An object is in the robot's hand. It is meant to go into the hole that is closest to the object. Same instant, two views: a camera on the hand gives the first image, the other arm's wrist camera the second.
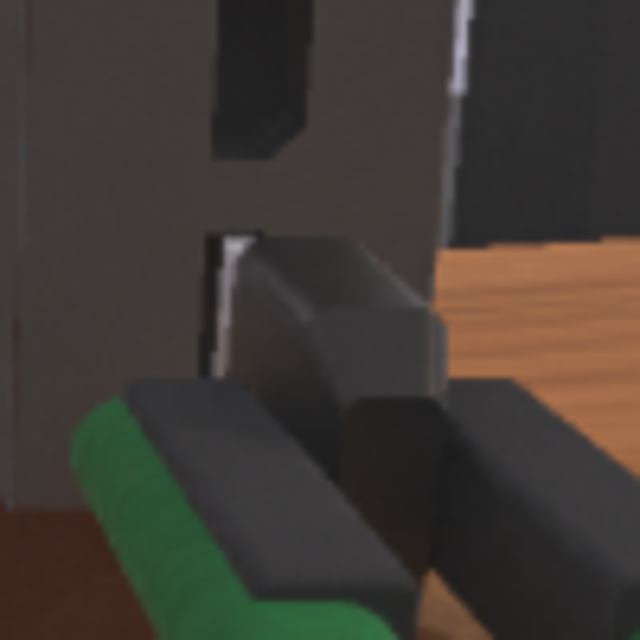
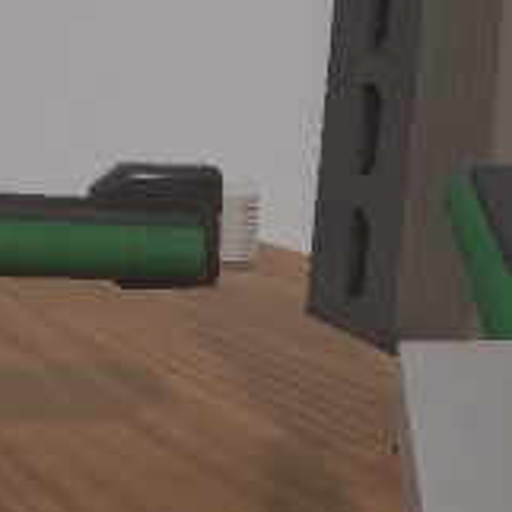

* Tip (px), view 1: (262, 349)
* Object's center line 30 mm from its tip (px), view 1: (368, 480)
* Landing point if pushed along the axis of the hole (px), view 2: (349, 228)
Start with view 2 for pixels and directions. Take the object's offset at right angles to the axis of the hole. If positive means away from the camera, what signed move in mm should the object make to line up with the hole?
-3.8 mm
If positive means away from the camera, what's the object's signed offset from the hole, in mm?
+3.8 mm
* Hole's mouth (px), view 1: (245, 334)
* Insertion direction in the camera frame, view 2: [0.89, 0.07, 0.46]
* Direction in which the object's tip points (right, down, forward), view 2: [0.89, 0.03, 0.45]
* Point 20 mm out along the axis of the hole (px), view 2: (271, 253)
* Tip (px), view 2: (251, 225)
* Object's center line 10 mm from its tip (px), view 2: (206, 225)
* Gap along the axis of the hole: 23.0 mm
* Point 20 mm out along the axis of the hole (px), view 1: (303, 396)
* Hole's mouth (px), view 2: (357, 255)
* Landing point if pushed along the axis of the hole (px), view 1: (200, 282)
